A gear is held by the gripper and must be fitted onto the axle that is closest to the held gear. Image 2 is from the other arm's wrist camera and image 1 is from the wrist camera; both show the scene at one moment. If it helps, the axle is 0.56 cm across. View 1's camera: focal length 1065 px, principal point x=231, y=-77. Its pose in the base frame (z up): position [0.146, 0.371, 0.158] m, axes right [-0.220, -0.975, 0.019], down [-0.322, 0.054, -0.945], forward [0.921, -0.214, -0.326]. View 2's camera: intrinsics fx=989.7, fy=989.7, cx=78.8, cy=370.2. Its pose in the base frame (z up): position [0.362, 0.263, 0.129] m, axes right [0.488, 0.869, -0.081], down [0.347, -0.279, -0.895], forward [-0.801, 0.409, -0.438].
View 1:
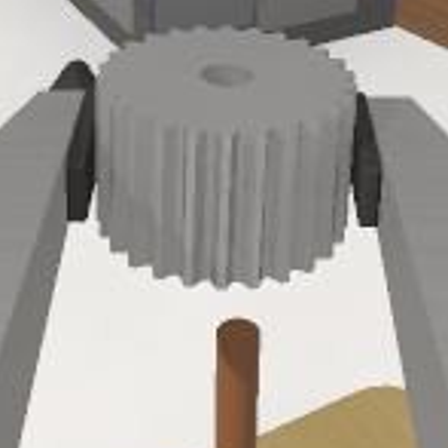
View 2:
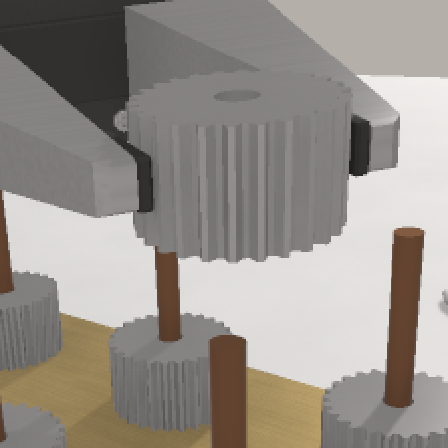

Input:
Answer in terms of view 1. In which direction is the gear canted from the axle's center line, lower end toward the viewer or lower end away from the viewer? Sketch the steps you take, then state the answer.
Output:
If it were straight, the gear would be seen about 56° from end-on
It's seen about 58° from end-on
Its upper end leans 58 - 56 = 2° away from the viewer, so its lower end points toward the viewer
Final answer: toward
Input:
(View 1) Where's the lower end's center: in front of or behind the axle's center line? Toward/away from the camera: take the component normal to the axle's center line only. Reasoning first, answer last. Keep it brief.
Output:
View 1: lower end at x=221, y=213, axle at x=238, y=333
View 2: lower end at x=238, y=221, axle at x=227, y=342
Let g be the gap along the axis, d the offset away from view 1's camera, and s the offset to the right in view 1
s ≈ -2.4 mm
In view 1 it looks 13.2 mm out along the axis: 0.77 g + 0.64 d + 0.01 s = 13.2
In view 2 it looks 17.2 mm out along the axis: 0.91 g - 0.39 d - 0.16 s = 17.2
Solving: g = 18.0 mm, d = -1.0 mm
Final answer: in front
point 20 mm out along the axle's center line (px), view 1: x=241, y=195
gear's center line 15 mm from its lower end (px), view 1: x=226, y=98
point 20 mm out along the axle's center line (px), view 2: x=225, y=213
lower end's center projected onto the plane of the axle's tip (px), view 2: x=239, y=336
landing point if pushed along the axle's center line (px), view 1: x=219, y=338
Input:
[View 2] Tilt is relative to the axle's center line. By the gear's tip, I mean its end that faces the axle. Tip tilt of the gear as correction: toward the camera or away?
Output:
As correction, the tip should be tilted 3° toward the camera.
